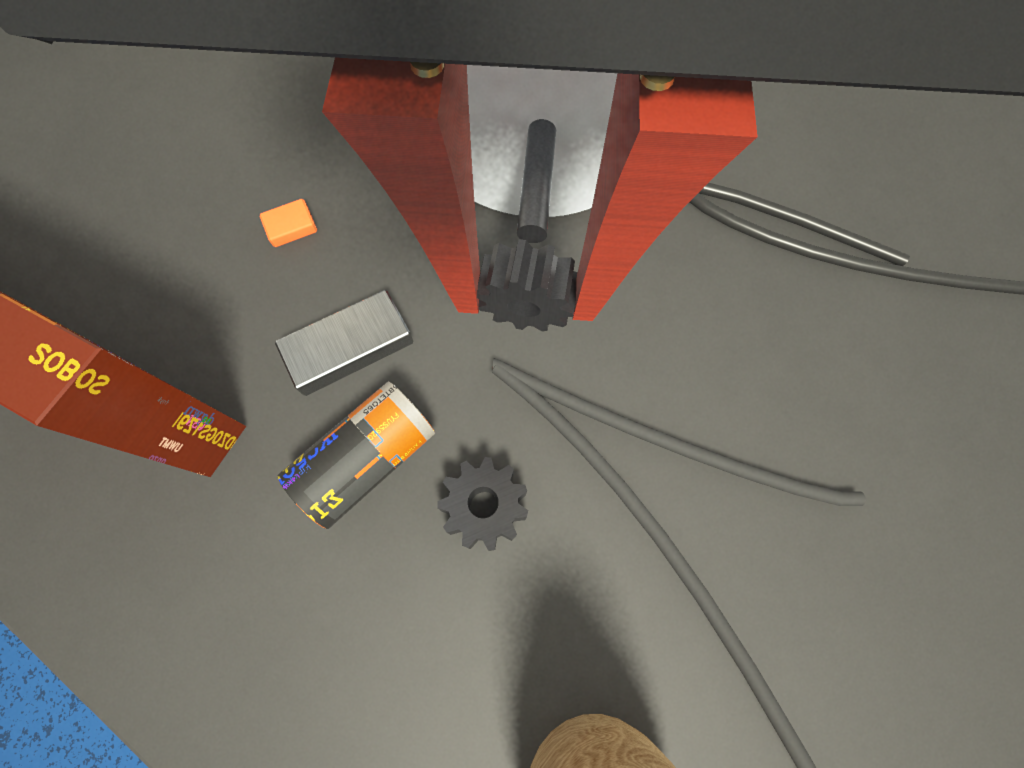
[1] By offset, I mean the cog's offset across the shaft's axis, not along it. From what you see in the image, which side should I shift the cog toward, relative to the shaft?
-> The left

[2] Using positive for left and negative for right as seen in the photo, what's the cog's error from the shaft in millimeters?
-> -0.9 mm

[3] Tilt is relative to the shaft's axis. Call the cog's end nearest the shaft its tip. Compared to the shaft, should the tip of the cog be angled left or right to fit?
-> Left.

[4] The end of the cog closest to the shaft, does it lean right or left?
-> It leans right.

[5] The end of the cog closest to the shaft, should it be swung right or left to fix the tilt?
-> It should be swung left.
